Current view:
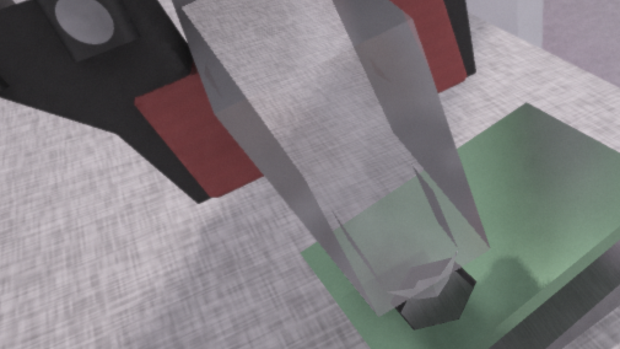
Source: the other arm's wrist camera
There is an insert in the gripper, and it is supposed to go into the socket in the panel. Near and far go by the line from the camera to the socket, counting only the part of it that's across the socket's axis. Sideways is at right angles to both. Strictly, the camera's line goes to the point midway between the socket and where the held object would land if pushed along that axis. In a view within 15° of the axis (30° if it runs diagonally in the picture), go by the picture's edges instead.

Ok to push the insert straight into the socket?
Not yet. Turn the insert 8° counterclockwise, as seen from its tail end. Then push it straight in.
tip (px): [428, 282]
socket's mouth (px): [433, 292]
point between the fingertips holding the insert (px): [332, 116]
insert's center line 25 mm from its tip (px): [390, 216]
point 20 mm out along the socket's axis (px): [406, 243]
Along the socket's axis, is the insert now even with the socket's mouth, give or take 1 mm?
no
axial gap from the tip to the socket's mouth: 4 mm
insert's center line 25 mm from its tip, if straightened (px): [391, 215]
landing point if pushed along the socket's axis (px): [433, 292]
